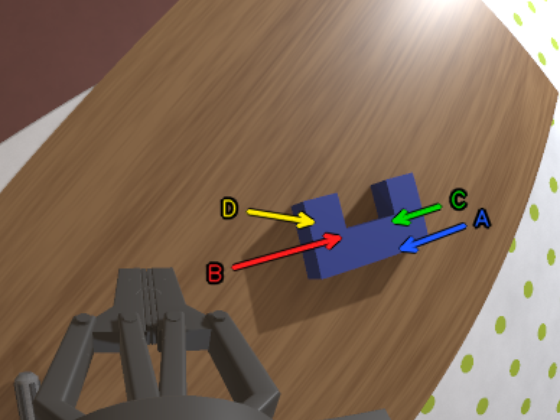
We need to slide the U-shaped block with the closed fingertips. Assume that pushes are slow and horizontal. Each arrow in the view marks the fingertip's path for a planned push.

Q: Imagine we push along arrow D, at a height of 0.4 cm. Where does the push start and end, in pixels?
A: From (249, 211) to (311, 221)

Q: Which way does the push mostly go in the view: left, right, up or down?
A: right

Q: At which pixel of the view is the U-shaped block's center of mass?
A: (365, 229)

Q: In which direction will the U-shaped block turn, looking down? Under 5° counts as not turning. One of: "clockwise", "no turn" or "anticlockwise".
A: no turn
